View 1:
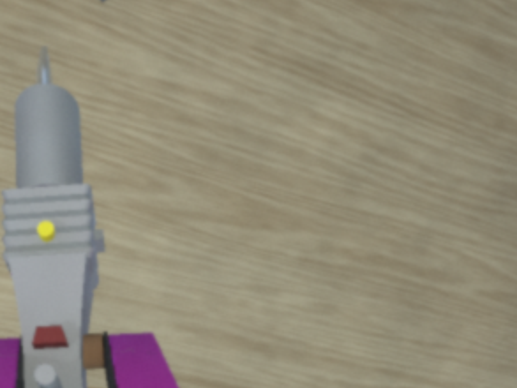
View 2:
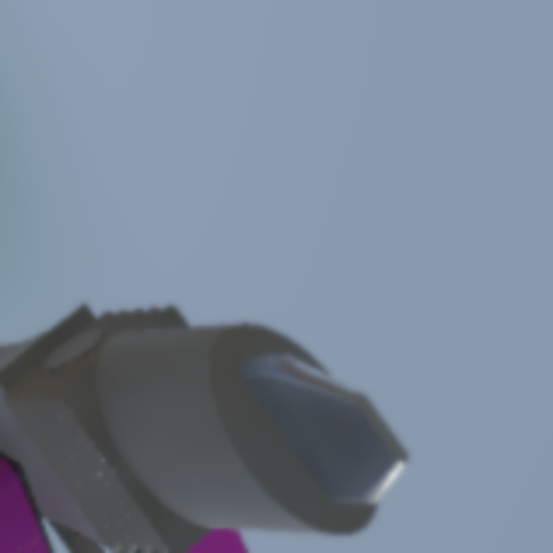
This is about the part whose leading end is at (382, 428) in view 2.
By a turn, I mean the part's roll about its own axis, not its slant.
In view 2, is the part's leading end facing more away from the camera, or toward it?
Toward
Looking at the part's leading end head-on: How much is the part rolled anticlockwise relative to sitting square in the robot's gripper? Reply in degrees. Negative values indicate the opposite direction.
-4
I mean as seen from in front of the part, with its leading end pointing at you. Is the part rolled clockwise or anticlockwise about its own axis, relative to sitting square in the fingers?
Clockwise
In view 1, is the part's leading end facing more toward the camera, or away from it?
Away
